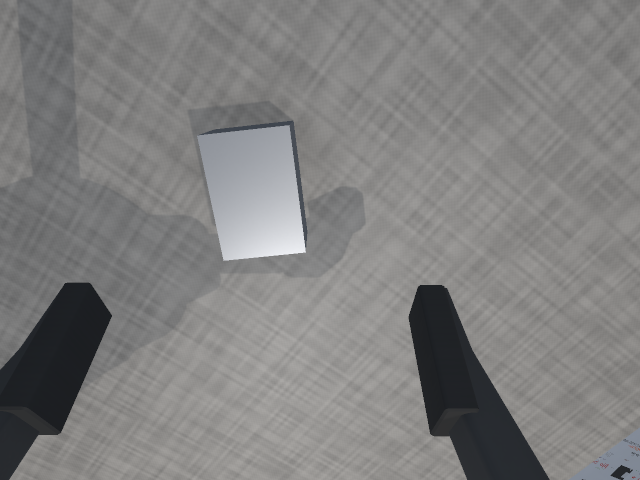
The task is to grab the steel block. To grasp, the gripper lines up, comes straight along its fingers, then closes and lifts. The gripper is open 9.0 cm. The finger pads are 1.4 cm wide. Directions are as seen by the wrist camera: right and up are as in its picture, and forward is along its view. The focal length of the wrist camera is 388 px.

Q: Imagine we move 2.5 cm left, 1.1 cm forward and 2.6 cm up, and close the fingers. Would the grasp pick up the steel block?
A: No.
